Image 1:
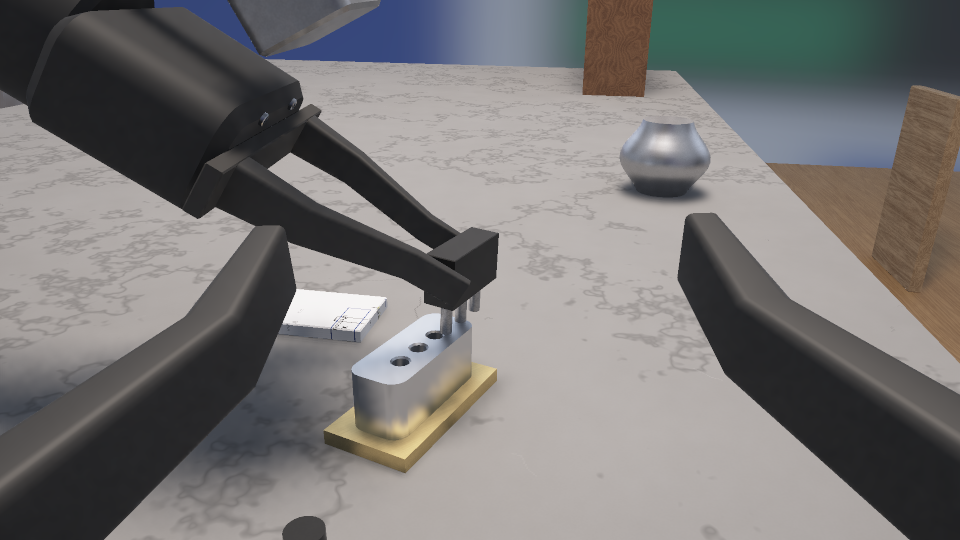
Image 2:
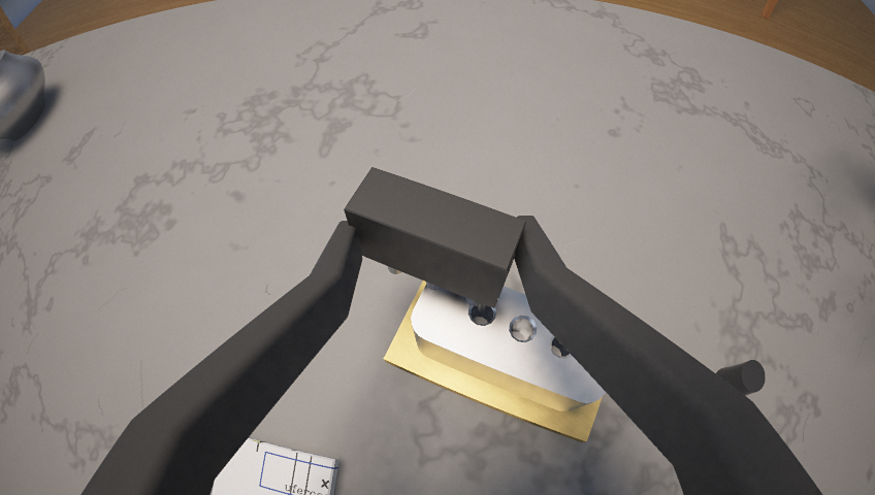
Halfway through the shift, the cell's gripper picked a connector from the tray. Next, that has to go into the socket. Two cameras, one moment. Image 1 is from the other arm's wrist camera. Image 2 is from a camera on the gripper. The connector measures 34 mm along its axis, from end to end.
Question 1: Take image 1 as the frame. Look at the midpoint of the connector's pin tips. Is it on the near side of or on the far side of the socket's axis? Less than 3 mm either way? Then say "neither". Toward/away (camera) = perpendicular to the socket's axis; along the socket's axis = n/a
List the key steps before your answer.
Image 1: lower end at (460, 320), socket at (418, 347)
Image 2: lower end at (434, 282), socket at (523, 328)
Let g be the gap along the axis, d the offset away from image 1's camera, and s the offset to the right in image 1
s ≈ 16.7 mm
In image 1 it looks 10.4 mm out along the axis: 0.88 g + 0.47 d - 0.02 s = 10.4
In image 2 it looks -2.0 mm out along the axis: 0.33 g - 0.63 d + 0.71 s = -2.0
Solving: g = 0.4 mm, d = 22.2 mm
So: Far side
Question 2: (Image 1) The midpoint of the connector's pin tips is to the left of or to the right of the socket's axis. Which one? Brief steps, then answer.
Lower end at (460, 320), socket at (418, 347)
Gap along the axis ≈ 0.3 mm
Pushed straight in, it lands at (460, 321)
Its miss has a component of 42.3 px right
Scale that way ≈ 2.53 px/mm
Offset = 42.3 / 2.53 = 16.7 mm
So: Right
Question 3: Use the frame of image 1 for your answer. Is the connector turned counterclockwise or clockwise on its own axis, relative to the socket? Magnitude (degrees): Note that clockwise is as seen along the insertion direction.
Counterclockwise, 1 deg
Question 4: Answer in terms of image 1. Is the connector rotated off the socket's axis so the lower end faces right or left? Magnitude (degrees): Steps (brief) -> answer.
Lower end at (460, 320)
30 mm back along its center line: (463, 252)
If it were straight, that would be at (460, 252)
The difference has a component of 2.8 px right
At about 2.53 px/mm, that's 2.8 / 2.53 = 1.1 mm
Its top leans asin(1.1 / 30) = 2° that way, so its lower end points left
So: Left, 2 deg
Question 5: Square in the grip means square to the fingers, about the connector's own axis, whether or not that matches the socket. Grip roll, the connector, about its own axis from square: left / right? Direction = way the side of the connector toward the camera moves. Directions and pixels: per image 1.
Left
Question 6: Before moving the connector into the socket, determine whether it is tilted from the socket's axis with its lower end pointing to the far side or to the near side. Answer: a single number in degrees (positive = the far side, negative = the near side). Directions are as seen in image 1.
1
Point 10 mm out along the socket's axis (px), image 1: (417, 323)
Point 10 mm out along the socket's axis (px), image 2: (529, 317)
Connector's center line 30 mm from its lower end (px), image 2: (434, 224)
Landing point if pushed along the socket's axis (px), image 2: (434, 282)
